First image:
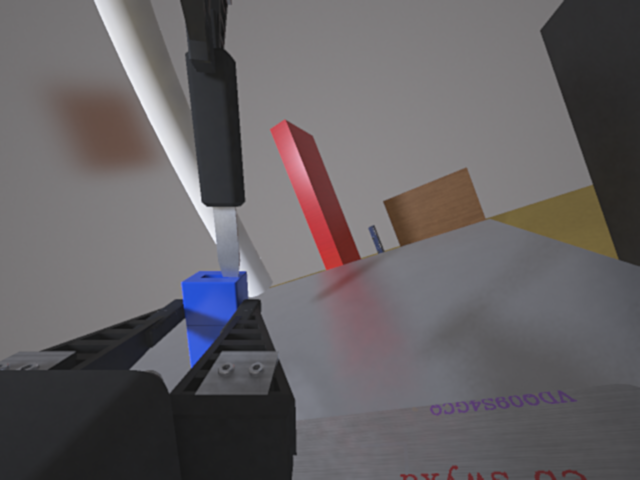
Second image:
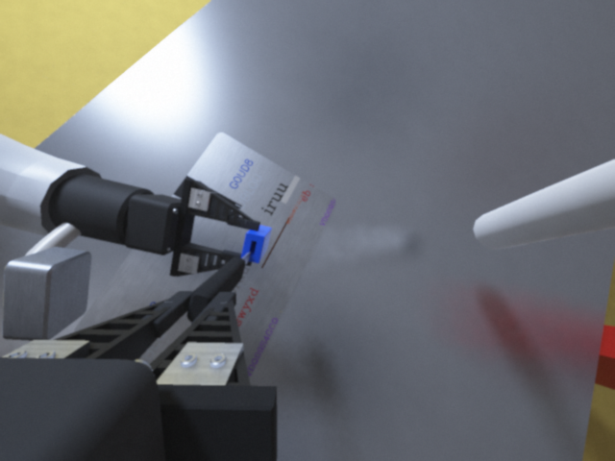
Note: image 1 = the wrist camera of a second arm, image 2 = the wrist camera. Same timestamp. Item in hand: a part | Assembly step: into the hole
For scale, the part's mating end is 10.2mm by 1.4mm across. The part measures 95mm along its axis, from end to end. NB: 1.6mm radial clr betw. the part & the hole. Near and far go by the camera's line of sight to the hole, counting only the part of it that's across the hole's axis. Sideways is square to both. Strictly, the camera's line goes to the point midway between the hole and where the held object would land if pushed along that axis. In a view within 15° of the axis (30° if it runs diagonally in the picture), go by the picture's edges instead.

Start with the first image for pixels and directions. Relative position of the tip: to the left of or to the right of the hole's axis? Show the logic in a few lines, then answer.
Tip at (230, 276), hole at (216, 276)
Gap along the axis ≈ 0.2 mm
Pushed straight in, it lands at (230, 277)
Its miss has a component of 14.3 px right
Scale that way ≈ 2.22 px/mm
Offset = 14.3 / 2.22 = 6.4 mm
So: right
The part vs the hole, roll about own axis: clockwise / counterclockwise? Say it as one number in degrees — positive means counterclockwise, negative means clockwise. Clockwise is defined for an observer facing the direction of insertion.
-2
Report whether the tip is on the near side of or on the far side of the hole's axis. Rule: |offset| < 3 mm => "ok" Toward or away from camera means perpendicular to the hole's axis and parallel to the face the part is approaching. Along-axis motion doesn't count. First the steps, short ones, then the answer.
The first image: tip at (230, 276), hole at (216, 276)
The second image: tip at (249, 256), hole at (252, 248)
Let g be the gap along the axis, d the offset away from the first image's camera, and s the offset to the right in the first image
s ≈ 6.5 mm
In the first image it looks -1.2 mm out along the axis: 0.95 g + 0.3 d - 0.01 s = -1.2
In the second image it looks 7.2 mm out along the axis: 0.31 g - 0.74 d + 0.6 s = 7.2
Solving: g = 0.2 mm, d = -4.4 mm
So: near side
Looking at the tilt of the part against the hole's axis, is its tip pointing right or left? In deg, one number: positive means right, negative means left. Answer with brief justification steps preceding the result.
Tip at (230, 276)
50 mm back along its center line: (221, 170)
If it were straight, that would be at (222, 170)
The difference has a component of 1.8 px left
At about 2.44 px/mm, that's 1.8 / 2.44 = 0.7 mm
Its rear end leans asin(0.7 / 50) = 1° that way, so its tip points right
So: 1
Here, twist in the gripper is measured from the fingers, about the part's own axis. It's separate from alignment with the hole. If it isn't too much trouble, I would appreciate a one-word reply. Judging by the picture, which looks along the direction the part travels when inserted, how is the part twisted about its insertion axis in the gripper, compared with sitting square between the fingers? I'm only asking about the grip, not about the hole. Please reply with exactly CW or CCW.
CW
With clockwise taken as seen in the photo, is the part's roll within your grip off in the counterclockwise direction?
No
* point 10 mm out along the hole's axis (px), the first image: (214, 256)
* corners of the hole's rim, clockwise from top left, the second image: (251, 240), (256, 241), (253, 255), (248, 254)
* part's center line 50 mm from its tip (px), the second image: (230, 275)
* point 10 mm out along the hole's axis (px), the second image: (250, 251)
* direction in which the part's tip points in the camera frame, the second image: [0.00, -0.16, 0.99]
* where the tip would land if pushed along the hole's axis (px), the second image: (249, 255)
